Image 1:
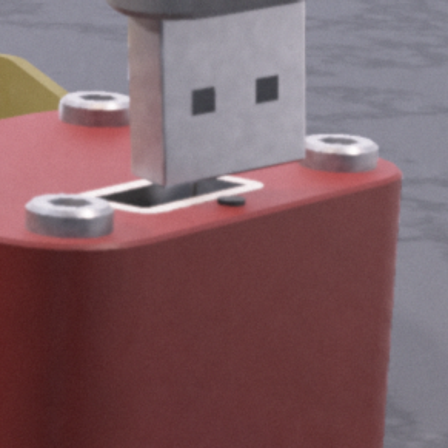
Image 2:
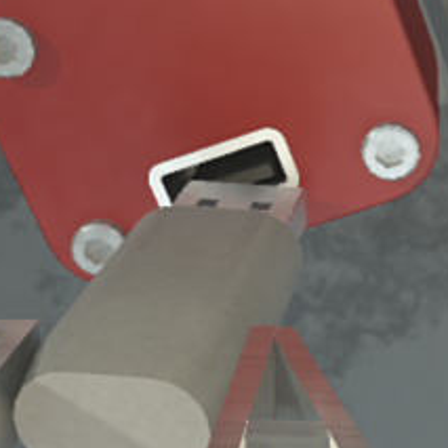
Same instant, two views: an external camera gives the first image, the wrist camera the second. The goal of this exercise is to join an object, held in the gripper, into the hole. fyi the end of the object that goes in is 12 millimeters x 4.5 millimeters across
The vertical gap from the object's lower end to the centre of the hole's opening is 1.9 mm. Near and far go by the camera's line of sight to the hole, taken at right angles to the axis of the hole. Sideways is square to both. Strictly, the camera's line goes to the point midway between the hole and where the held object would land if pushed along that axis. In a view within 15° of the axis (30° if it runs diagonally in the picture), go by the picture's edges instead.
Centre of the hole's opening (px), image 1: [170, 191]
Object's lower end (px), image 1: [218, 168]
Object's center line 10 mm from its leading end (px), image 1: [217, 27]
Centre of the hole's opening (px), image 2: [224, 178]
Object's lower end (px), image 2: [248, 203]
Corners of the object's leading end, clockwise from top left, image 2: [189, 179], [306, 187], [306, 227], [191, 219]
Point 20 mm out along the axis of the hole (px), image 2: [189, 254]
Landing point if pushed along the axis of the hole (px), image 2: [250, 197]
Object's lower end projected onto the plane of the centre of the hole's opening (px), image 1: [217, 194]
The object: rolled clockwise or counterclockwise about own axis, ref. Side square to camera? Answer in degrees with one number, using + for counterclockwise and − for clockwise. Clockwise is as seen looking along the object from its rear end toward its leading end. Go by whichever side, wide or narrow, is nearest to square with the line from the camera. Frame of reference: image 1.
32.8
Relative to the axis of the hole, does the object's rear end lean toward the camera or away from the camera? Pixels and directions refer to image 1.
Toward
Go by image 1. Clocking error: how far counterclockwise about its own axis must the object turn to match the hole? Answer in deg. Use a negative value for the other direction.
21.1
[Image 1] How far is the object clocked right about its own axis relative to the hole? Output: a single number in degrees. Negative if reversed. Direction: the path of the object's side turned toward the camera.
-21.1
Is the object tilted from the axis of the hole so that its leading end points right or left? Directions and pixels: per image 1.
Right
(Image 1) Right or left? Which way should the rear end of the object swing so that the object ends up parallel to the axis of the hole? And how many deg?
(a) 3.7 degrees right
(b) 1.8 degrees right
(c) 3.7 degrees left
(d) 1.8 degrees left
a
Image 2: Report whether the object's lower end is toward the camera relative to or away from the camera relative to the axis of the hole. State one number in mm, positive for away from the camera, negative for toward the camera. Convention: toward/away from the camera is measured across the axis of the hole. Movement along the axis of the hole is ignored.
0.8
